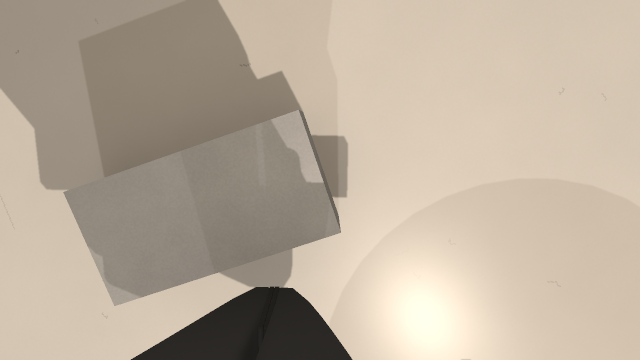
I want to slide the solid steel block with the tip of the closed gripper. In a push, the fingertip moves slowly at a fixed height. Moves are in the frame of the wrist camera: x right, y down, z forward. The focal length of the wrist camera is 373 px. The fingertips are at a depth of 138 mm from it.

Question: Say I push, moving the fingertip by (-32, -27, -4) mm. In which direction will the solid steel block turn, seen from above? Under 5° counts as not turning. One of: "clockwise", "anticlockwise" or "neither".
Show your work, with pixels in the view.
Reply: The push goes from (274, 306) to (185, 235).
In the view, it goes mostly left.
The center of mass is at (213, 204).
The push's line passes below the center of mass.
Pushing left, below the center of mass, turns it clockwise.
Answer: clockwise

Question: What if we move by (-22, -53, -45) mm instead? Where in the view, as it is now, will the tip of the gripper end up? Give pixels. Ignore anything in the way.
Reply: (163, 152)

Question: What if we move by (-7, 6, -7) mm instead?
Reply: (252, 329)

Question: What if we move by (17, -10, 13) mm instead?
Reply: (320, 269)
